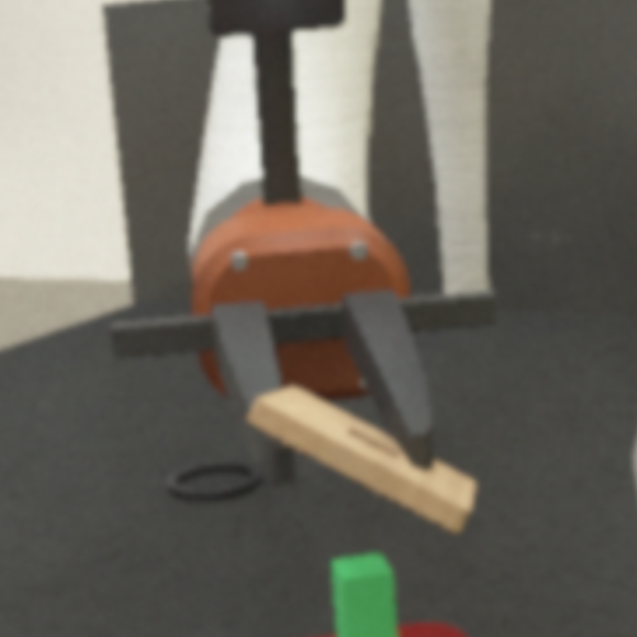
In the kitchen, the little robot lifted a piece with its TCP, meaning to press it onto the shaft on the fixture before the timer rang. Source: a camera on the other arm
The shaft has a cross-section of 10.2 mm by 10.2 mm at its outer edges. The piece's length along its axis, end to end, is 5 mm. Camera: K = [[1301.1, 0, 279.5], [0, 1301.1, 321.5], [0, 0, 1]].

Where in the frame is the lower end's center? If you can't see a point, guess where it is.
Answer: [362, 463]

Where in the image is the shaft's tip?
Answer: [361, 566]

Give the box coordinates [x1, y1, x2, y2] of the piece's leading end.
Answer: [244, 405, 465, 534]

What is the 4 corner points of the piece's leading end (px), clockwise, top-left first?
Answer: [244, 420], [284, 405], [465, 501], [458, 534]

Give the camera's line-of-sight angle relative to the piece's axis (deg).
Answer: 82

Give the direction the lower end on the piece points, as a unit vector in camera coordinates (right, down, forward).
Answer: [-0.45, 0.89, 0.08]

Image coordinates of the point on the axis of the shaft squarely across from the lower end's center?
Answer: [354, 459]

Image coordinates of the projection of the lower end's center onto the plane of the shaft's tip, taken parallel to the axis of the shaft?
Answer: [370, 571]

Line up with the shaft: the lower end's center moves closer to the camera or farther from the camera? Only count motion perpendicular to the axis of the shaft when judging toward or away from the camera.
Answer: Farther

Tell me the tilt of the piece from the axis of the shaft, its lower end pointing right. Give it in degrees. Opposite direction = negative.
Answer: -31

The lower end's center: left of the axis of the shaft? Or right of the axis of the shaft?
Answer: Right

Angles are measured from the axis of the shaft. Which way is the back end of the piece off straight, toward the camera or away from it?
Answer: Away from the camera, by 8°.

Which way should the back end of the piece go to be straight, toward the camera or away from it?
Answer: Toward the camera, by 8°.

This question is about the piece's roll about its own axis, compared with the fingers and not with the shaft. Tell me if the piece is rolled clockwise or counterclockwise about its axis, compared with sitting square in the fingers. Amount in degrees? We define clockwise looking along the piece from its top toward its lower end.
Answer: 14° clockwise

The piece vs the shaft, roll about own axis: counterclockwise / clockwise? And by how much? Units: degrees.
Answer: 22° clockwise
